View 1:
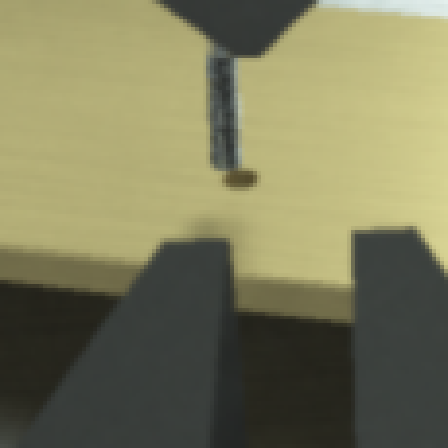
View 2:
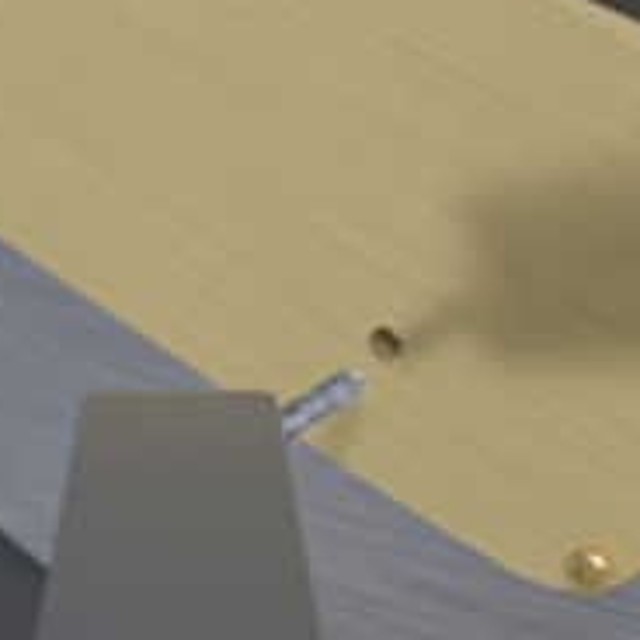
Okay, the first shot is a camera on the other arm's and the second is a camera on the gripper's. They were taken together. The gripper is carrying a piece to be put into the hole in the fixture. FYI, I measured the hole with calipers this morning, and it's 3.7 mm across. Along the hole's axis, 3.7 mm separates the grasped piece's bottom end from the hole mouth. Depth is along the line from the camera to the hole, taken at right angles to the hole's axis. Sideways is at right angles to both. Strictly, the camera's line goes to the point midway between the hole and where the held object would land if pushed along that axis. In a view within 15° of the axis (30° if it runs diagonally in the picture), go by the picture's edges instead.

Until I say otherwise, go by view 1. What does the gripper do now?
Shift the piece 1 mm right and 3 mm to the far side. Then push it straight in.
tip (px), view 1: [226, 164]
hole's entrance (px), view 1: [240, 179]
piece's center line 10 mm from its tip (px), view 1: [222, 76]
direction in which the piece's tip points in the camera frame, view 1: [0.01, 0.92, 0.40]
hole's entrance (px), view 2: [385, 345]
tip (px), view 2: [349, 383]
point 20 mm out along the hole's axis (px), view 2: [249, 429]
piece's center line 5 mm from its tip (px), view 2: [317, 404]
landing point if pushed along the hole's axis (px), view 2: [372, 368]
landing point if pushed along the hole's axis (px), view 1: [227, 195]
